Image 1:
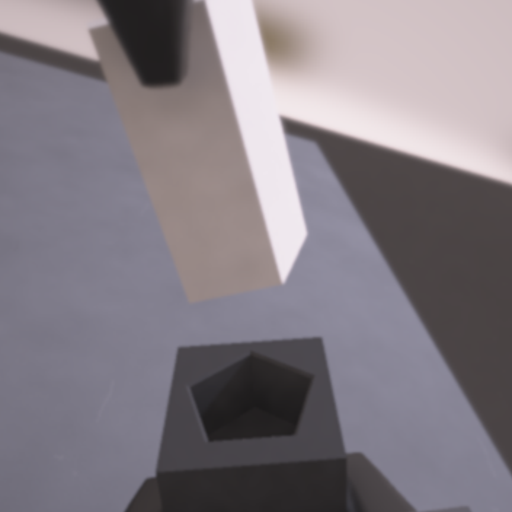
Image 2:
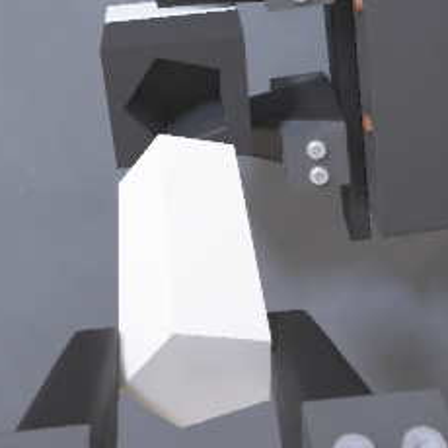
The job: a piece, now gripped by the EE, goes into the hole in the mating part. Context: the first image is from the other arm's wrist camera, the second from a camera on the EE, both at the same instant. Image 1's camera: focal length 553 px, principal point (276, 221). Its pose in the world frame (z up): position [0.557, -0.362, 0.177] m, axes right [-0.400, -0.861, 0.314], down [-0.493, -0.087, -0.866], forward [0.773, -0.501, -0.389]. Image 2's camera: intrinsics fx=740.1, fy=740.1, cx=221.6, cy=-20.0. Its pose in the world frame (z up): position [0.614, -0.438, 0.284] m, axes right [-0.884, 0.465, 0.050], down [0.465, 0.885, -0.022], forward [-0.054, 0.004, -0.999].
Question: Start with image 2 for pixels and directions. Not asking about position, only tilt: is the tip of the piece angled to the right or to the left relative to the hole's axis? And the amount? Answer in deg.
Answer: left, 2.4°
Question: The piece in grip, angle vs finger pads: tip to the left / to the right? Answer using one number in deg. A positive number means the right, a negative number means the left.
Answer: -1.6
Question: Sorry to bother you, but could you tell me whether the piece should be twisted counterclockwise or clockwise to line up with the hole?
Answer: Counterclockwise
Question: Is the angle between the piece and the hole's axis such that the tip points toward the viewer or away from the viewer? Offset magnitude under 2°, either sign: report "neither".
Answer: toward
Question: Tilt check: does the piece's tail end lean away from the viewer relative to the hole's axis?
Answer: yes
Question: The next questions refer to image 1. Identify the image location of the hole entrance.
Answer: (250, 394)
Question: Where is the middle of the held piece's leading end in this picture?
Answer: (238, 259)
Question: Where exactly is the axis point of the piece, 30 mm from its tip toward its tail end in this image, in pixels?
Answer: (187, 92)
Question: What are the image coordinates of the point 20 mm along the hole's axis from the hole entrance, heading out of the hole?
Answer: (243, 309)
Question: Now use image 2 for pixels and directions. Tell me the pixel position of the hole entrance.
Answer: (179, 104)
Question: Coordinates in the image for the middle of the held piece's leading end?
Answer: (182, 178)
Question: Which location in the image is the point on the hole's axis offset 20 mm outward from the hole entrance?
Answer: (180, 149)
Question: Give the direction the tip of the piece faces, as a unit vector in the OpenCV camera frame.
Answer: [-0.12, -0.50, 0.86]
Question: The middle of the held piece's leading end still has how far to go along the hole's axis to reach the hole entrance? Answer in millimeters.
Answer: 30 mm
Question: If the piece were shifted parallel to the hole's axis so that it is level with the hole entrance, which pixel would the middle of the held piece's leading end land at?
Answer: (179, 103)
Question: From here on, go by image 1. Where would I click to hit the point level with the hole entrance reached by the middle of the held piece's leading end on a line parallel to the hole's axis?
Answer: (250, 395)
